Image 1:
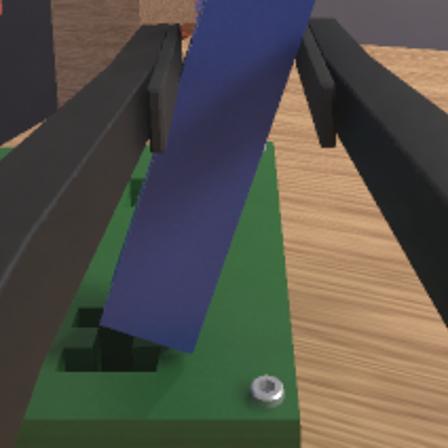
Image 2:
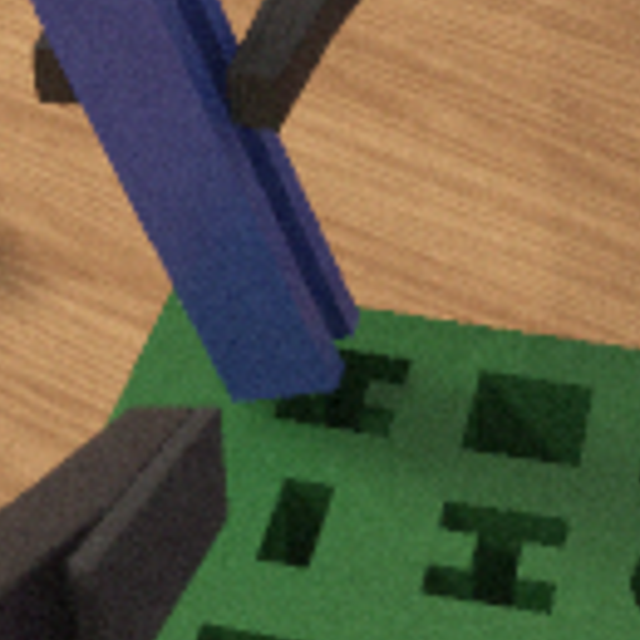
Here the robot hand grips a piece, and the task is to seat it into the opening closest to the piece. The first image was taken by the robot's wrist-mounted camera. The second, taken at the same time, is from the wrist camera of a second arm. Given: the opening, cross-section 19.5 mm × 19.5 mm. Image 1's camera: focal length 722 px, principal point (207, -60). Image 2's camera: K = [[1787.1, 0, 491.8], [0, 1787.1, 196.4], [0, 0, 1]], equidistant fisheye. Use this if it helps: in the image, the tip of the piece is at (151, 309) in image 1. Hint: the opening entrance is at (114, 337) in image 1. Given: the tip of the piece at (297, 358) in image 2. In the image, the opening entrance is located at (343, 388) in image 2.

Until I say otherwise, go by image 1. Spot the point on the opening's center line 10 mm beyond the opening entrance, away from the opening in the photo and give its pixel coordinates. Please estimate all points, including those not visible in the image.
(111, 291)
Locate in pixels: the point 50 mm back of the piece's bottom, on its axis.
(228, 81)
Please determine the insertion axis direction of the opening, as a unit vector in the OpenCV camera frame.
[0.04, 0.99, 0.13]
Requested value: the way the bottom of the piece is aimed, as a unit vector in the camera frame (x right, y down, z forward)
[-0.31, 0.94, 0.12]
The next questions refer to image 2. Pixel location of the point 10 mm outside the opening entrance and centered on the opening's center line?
(343, 343)
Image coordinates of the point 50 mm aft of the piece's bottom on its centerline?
(178, 111)
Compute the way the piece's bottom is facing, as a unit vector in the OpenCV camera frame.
[0.30, 0.79, 0.54]
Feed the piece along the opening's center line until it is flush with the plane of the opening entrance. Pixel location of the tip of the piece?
(298, 383)
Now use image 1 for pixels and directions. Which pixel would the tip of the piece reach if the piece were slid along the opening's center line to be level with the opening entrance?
(152, 335)
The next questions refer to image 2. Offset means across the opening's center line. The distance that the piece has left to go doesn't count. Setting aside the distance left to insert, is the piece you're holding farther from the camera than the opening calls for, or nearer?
Farther
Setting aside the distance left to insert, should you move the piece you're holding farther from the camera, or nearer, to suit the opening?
Nearer
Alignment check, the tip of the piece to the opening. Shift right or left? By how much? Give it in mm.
right, 7.5 mm
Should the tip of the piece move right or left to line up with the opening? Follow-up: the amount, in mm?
right, 7.5 mm
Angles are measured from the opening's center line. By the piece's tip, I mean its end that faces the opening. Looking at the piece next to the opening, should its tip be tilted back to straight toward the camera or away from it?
Its tip should be tilted back away from the camera.
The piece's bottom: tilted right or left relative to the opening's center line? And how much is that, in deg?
right, 20°
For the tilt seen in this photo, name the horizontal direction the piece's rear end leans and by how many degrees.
Left, 20°
